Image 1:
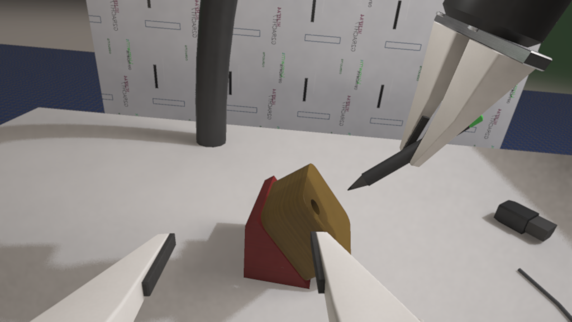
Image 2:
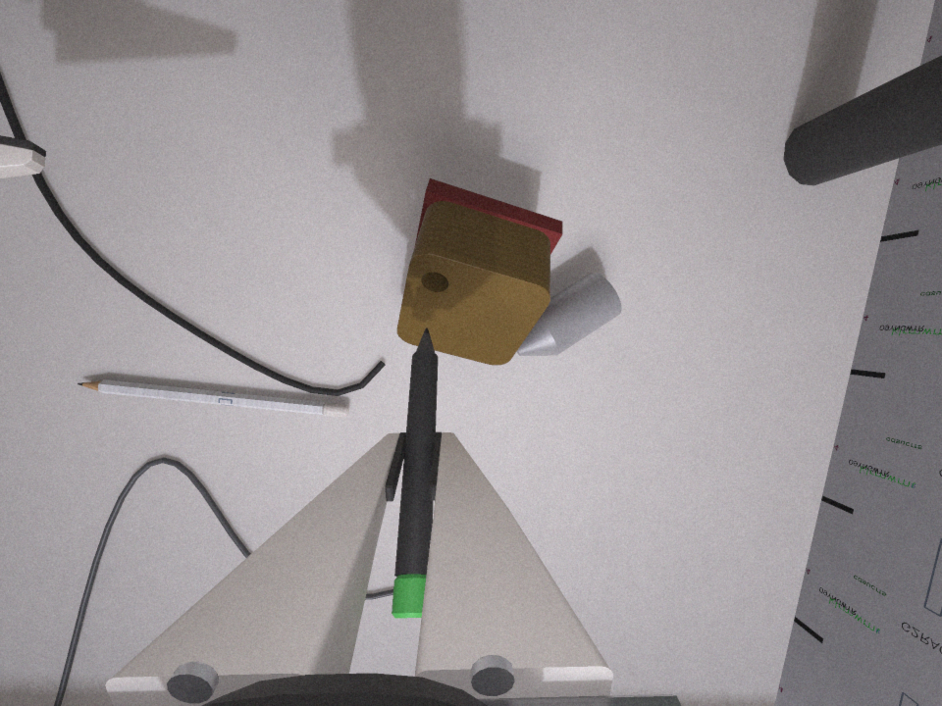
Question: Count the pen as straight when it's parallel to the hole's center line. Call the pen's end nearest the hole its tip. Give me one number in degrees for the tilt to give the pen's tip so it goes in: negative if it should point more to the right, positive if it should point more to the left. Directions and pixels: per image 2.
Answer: -8°
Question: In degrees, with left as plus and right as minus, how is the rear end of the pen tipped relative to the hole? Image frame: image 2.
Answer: -8°
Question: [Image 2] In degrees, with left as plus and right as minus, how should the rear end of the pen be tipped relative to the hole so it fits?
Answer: +8°
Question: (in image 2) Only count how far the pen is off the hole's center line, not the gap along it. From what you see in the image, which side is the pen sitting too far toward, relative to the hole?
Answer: The right
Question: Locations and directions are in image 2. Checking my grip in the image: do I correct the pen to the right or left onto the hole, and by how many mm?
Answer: Left, 1 mm
